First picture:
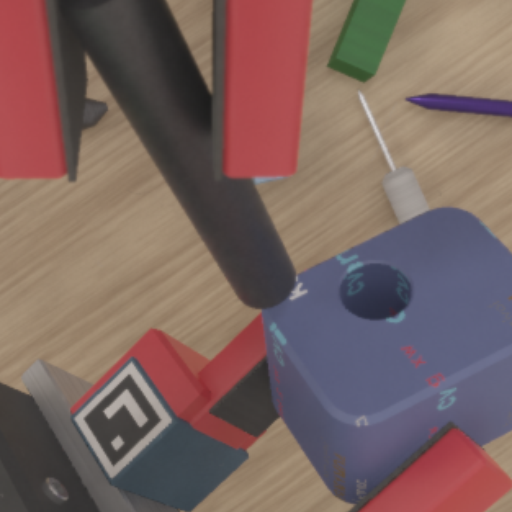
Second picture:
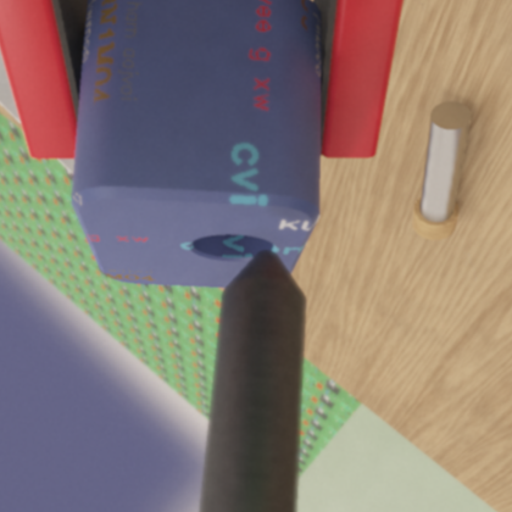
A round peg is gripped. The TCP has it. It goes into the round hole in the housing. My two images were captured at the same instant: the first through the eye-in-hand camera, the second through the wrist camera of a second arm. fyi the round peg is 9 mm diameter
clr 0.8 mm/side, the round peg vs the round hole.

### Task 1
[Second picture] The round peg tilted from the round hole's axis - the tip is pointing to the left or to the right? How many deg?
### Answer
3° right

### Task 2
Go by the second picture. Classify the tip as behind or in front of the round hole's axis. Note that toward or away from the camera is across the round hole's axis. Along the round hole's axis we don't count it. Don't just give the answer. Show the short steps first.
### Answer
The second picture: tip at [267, 255], round hole at [233, 248]
The first picture: tip at [274, 296], round hole at [375, 289]
Let g be the gap along the axis, d the offset away from the second picture's camera, and s the offset to the right in the second picture
s ≈ 4.1 mm
In the second picture it looks 0.6 mm out along the axis: 0.95 g + 0.31 d - 0.01 s = 0.6
In the first picture it looks -14.3 mm across the axis (right is positive): 0.79 d - 0.61 s = -14.3
Solving: g = 5.5 mm, d = -14.9 mm
=> in front

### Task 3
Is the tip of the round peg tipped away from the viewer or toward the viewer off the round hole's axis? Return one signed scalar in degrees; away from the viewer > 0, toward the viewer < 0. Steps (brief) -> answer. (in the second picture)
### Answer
If it were straight, the round peg would be seen about 73° from end-on
It's seen about 58° from end-on
Its back end leans 73 - 58 = 15° toward the viewer, so its tip points away from the viewer
=> 15
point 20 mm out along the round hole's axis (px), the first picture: [378, 198]
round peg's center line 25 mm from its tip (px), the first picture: [225, 208]
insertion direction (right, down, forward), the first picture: [0.15, 0.55, 0.82]
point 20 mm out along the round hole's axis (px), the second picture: [227, 402]
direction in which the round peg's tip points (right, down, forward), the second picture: [0.08, -0.89, 0.45]
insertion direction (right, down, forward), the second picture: [0.03, -0.97, 0.22]
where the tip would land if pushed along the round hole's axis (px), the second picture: [268, 207]
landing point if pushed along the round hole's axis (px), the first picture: [276, 319]

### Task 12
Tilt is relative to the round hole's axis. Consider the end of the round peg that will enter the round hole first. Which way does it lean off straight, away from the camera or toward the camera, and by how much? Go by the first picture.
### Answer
Away from the camera, 10°

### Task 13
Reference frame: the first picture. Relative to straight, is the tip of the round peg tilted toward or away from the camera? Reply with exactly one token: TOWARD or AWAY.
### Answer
AWAY
